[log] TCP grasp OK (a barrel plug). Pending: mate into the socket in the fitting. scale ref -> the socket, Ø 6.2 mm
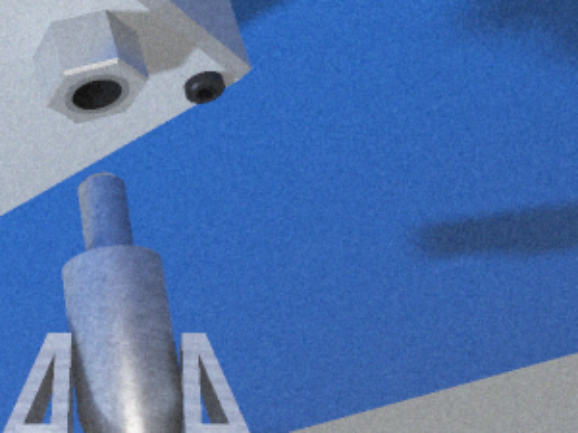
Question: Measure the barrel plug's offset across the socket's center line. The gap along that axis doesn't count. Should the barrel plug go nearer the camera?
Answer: No
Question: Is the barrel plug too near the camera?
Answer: Yes
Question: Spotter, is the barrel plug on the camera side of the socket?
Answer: Yes
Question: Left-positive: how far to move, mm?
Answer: -2.0 mm
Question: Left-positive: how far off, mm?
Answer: 2.0 mm
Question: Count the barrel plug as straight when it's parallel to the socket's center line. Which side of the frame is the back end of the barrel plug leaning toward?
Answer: Left
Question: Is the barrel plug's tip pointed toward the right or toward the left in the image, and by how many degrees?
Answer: Toward the right, 5°
